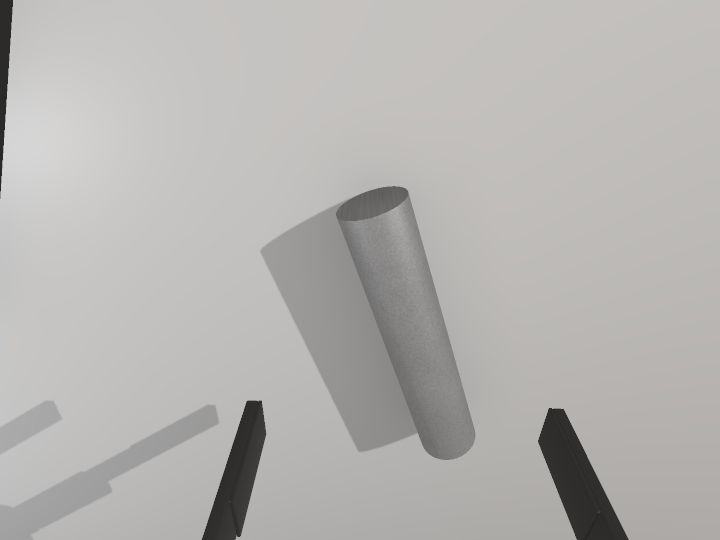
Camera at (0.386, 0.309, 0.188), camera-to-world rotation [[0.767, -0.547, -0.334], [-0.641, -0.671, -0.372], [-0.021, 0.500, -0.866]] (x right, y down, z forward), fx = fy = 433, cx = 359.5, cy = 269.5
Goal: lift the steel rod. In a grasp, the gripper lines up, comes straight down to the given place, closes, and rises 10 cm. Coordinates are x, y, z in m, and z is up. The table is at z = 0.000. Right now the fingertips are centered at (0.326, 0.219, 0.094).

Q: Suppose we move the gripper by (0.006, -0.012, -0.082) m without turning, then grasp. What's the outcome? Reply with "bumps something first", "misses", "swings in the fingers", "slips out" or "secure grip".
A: swings in the fingers

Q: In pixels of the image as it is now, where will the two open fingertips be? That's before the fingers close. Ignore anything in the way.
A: (325, 290) and (506, 295)

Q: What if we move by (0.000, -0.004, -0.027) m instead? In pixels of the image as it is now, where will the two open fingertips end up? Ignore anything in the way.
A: (286, 364) and (522, 370)

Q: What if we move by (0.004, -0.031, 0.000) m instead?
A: (338, 462) and (597, 469)
